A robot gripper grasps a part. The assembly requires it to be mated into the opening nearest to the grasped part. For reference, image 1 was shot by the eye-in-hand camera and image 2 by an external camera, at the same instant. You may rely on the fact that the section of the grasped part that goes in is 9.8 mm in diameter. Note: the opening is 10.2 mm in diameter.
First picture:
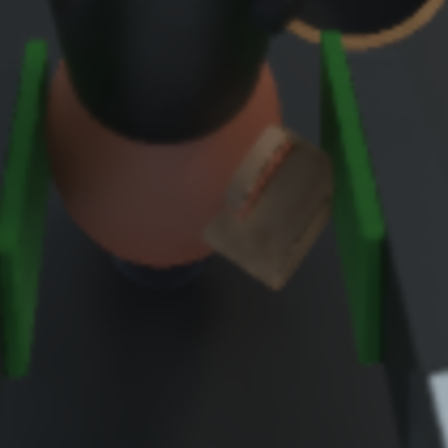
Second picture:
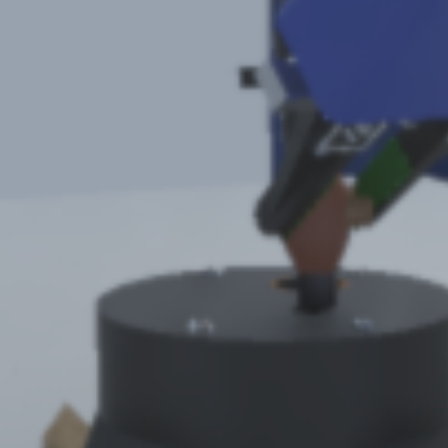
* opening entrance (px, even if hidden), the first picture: [156, 216]
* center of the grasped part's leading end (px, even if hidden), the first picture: [161, 236]
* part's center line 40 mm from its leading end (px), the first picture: [164, 29]
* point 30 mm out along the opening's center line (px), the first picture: [145, 102]
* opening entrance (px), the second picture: [310, 309]
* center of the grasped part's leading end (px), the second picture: [317, 306]
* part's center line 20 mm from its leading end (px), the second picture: [315, 227]
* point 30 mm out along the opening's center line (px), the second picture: [310, 191]
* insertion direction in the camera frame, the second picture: [-0.02, 0.98, 0.18]
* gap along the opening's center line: 1.1 mm
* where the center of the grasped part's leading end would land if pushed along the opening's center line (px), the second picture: [317, 310]
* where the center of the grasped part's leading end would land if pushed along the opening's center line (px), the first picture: [162, 240]
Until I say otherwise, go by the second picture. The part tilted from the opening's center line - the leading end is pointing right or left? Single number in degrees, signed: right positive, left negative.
2
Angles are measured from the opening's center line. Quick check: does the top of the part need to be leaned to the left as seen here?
No.
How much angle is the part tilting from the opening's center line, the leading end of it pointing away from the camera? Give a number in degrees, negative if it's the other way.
-5
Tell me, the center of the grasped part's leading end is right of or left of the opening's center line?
right
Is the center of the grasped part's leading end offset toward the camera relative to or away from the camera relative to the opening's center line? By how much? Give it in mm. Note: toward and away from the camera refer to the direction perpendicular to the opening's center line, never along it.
toward, 1.4 mm
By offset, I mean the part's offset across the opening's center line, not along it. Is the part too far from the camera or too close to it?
Too close to the camera, by 1.4 mm.
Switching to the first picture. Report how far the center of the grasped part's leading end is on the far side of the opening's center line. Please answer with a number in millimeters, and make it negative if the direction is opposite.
-2.2
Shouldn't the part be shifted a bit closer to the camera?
No
